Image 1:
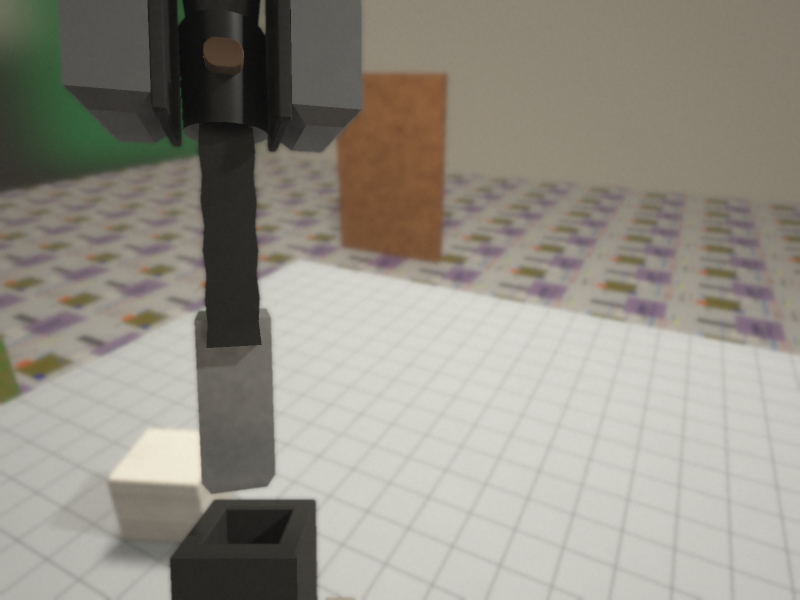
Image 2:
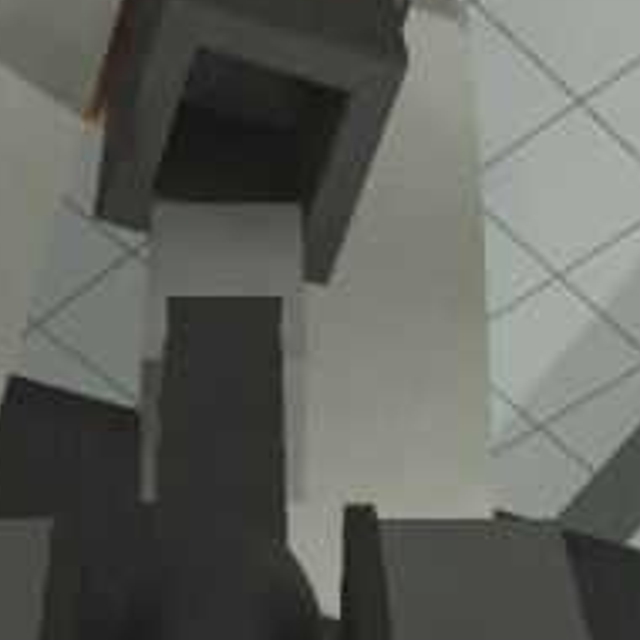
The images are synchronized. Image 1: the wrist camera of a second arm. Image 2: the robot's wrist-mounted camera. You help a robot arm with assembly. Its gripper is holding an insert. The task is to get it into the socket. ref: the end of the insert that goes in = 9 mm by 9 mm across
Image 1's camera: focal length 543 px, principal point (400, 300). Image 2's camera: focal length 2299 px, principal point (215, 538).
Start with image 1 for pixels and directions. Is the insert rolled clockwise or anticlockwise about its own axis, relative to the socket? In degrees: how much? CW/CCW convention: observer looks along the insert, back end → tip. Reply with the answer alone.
anticlockwise, 17 degrees
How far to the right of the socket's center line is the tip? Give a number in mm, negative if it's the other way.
-1
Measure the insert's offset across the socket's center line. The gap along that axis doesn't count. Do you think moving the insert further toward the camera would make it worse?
Yes
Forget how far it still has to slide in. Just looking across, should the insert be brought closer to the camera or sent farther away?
farther away
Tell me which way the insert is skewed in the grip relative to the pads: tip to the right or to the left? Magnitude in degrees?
right, 1 degree
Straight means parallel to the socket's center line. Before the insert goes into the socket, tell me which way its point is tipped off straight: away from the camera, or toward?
Away
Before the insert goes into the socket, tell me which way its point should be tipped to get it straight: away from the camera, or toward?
Toward
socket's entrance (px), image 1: (250, 523)
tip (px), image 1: (239, 479)
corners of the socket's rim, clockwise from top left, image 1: (226, 507), (293, 507), (278, 542), (202, 542)
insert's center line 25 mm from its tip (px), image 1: (232, 295)
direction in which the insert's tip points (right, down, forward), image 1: [0.00, 0.99, 0.12]
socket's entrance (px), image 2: (248, 144)
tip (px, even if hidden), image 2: (226, 256)
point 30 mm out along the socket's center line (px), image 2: (253, 340)
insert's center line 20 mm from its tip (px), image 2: (223, 408)
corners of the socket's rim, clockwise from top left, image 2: (196, 48), (348, 94), (298, 235), (150, 192)
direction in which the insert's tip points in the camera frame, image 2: [0.01, -0.53, 0.85]
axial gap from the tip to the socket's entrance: 9 mm
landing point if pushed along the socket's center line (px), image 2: (226, 204)
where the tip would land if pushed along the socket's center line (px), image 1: (240, 540)
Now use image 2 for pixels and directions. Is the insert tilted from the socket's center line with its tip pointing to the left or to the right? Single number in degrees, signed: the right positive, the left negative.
1
